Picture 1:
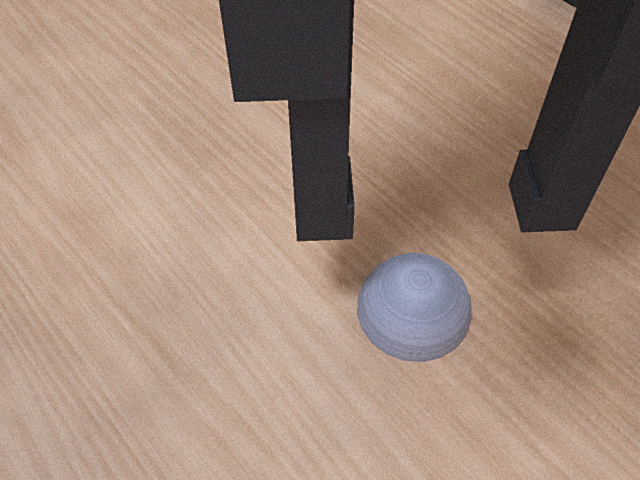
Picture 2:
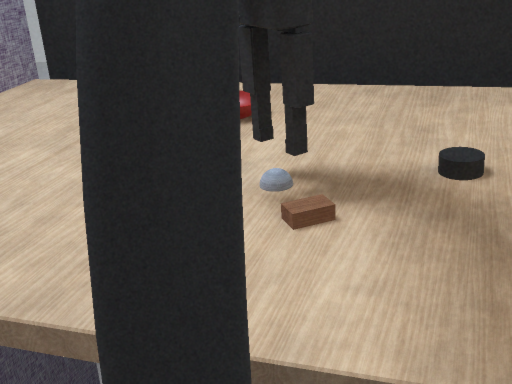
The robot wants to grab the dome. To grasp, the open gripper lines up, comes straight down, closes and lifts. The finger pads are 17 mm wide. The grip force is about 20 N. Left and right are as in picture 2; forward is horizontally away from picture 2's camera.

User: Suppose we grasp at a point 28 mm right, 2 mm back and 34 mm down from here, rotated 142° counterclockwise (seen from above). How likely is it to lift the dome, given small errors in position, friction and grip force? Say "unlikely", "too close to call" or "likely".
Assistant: unlikely
